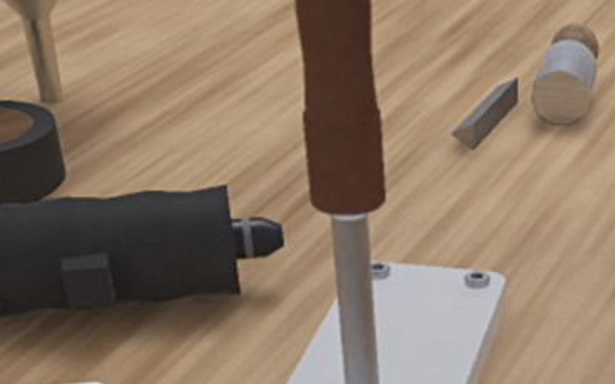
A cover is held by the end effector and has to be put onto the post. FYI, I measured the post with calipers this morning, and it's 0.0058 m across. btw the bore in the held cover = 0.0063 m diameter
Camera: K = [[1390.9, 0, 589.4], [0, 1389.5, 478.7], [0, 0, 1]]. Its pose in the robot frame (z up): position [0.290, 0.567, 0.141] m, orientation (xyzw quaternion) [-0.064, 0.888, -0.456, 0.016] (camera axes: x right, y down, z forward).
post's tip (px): (349, 211)
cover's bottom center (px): (348, 201)
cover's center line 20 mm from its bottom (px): (337, 58)
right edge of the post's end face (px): (367, 210)
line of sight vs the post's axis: 65 degrees
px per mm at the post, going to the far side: 2.8
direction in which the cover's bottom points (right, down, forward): [-0.03, 0.81, 0.58]
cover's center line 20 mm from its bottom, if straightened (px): (337, 58)
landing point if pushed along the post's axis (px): (354, 275)
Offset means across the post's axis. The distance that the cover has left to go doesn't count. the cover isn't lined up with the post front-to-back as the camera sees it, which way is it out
forward, toward the camera
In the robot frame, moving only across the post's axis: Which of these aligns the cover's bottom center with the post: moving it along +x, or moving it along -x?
+x
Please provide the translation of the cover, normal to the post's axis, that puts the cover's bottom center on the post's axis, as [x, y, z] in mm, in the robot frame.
[6.3, -20.3, 0.0]
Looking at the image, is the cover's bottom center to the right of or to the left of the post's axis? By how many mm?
right, 0.1 mm
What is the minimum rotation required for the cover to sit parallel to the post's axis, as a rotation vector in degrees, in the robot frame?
[0, 0, 0]
